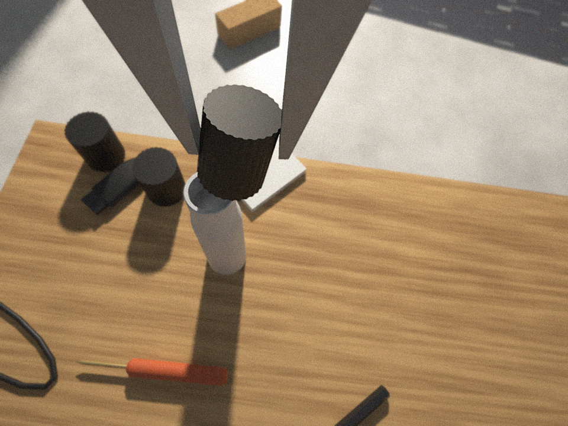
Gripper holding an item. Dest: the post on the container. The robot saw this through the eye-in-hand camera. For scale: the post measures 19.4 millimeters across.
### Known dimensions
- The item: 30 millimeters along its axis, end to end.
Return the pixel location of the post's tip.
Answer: (209, 191)
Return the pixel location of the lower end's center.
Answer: (231, 173)
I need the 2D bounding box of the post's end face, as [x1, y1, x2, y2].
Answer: [183, 168, 234, 214]
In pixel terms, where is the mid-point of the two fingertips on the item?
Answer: (239, 148)
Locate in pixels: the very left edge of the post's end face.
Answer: (183, 195)
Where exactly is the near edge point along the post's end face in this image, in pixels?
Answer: (213, 213)
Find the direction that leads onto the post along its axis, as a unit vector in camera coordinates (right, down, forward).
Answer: [-0.06, 0.39, 0.92]
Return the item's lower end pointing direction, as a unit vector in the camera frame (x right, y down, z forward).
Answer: [-0.25, 0.56, 0.79]
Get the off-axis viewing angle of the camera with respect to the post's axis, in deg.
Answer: 27
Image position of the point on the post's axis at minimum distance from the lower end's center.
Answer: (206, 182)
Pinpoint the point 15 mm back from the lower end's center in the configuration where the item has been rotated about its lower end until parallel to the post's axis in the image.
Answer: (228, 151)
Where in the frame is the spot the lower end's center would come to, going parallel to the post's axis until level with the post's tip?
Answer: (232, 183)
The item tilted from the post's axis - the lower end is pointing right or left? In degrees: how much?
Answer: 13° left
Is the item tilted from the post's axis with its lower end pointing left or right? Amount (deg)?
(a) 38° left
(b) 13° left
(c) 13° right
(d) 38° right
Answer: b
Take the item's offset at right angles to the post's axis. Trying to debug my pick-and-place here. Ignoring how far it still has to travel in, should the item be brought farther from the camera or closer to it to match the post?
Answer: Closer
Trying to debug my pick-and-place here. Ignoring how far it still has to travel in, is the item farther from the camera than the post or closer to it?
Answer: Farther
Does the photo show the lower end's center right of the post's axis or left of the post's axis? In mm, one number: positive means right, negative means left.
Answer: 9.3
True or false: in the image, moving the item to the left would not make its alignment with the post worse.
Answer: True
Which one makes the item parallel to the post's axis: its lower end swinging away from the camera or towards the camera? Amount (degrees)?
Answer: 9° away
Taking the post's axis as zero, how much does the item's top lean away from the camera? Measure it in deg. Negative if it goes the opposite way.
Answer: 9
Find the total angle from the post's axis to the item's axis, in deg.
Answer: 16
